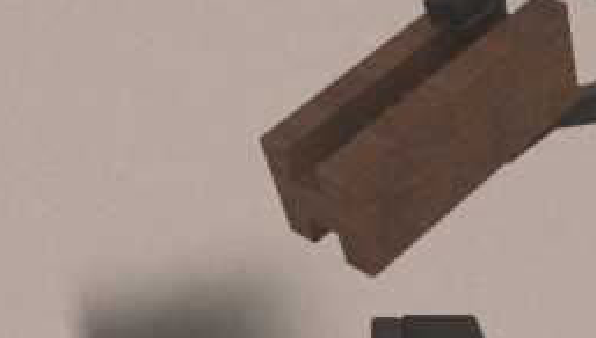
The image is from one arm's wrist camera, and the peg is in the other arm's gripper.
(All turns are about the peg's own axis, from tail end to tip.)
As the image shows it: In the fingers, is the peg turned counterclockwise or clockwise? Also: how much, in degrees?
10.3° clockwise
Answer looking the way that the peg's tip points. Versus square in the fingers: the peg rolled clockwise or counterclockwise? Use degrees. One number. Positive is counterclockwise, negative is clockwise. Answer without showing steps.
10.3
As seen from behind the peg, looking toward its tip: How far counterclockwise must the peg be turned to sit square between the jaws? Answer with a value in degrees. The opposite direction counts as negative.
-10.3
